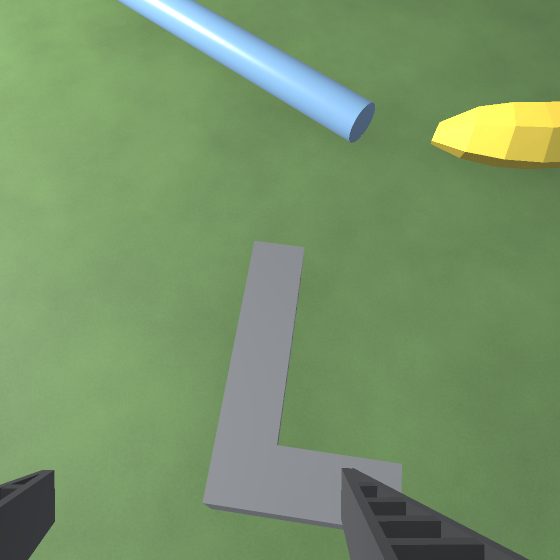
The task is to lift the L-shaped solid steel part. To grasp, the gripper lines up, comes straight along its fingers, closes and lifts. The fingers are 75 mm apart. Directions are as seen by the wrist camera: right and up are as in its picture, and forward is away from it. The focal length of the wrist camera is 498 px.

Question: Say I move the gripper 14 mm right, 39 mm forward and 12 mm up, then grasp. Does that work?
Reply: Yes.

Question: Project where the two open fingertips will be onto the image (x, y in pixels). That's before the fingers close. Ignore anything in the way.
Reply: [148, 409] and [367, 408]
